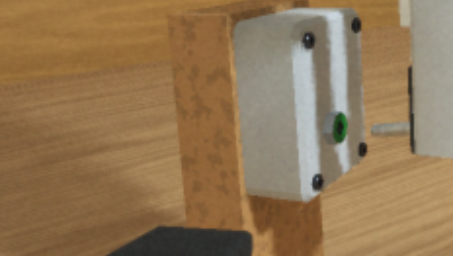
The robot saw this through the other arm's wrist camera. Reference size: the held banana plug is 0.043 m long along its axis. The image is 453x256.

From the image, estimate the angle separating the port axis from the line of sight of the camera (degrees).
63.8°
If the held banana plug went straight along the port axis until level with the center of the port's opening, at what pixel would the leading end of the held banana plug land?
(339, 128)
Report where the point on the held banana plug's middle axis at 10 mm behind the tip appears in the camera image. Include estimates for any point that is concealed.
(404, 129)
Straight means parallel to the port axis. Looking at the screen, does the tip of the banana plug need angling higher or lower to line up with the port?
Higher
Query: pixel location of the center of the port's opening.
(340, 128)
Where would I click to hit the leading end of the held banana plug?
(373, 131)
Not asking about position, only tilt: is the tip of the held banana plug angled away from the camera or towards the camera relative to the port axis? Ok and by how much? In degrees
Unclear from this view: somewhere between 10.0° towards and 19.0° away. I'd look again from closer, or from another side.
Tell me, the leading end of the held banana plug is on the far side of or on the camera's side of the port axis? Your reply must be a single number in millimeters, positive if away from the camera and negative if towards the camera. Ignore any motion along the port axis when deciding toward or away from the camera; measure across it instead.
-1
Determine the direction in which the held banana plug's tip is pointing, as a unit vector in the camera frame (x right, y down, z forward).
[-0.90, 0.12, 0.42]
